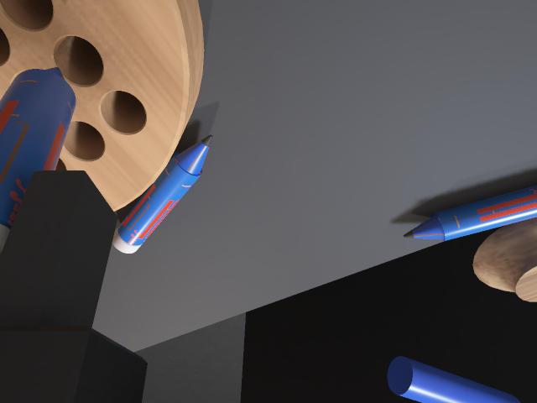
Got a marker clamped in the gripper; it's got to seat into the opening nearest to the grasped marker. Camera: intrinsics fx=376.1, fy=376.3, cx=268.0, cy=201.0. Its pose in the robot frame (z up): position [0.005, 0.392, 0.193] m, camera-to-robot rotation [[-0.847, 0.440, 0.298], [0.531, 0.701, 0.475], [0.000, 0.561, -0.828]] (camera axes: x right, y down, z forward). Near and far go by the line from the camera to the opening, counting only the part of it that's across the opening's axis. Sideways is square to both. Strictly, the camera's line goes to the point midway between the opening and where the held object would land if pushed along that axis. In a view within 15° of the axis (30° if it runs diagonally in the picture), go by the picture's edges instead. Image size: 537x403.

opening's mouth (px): (77, 61)
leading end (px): (57, 69)
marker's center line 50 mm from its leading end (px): (22, 144)
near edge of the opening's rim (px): (96, 50)

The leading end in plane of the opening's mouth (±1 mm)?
no
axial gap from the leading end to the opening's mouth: 11.3 mm
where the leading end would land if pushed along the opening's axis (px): (70, 61)

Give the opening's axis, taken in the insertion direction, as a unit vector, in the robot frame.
[0.00, 0.00, -1.00]

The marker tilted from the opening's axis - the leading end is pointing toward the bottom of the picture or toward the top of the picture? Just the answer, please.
up

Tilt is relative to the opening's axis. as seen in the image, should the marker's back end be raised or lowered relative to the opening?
it should be raised.

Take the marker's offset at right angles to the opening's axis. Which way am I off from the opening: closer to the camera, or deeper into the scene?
Deeper into the scene.

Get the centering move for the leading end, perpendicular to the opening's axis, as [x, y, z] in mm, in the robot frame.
[-2.2, 1.5, 0.0]

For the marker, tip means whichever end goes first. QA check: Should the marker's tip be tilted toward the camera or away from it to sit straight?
The tip should be tilted 9° toward the camera.

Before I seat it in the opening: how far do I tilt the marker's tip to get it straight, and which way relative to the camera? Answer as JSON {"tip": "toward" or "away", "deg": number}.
{"tip": "toward", "deg": 9}

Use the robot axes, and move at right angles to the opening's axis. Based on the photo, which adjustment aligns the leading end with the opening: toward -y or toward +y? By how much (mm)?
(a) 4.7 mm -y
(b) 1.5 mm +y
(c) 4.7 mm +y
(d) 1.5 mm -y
b

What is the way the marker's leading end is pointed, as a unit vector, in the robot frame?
[0.12, -0.23, -0.97]
